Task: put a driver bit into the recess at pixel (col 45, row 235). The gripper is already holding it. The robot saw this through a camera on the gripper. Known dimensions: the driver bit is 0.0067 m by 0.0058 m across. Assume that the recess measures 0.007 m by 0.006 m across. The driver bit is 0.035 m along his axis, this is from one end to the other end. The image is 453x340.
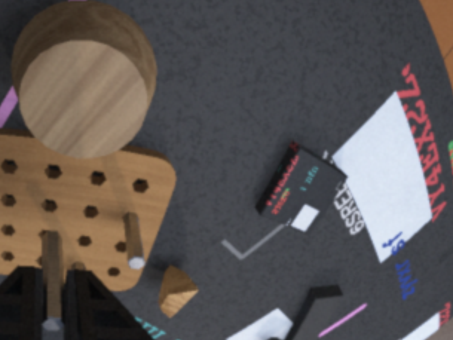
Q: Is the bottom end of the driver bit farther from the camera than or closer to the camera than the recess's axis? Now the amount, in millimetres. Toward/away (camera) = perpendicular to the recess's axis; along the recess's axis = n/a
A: Closer, 23 mm

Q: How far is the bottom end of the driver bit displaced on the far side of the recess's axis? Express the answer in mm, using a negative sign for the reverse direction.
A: -23

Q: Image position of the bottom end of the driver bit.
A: (52, 236)

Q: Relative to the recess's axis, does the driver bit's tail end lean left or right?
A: Right

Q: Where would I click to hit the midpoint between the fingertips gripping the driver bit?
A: (53, 280)

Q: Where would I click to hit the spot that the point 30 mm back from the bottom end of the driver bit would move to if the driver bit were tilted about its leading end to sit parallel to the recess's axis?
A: (40, 308)

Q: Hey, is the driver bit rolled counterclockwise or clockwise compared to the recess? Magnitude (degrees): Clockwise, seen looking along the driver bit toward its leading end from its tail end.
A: Unclear from this view: probably between 14° clockwise and 16° counterclockwise. I'd look again from closer, or from another side.

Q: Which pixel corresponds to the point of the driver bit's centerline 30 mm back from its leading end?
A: (53, 310)

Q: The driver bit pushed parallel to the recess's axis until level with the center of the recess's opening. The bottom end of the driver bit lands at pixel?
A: (58, 191)
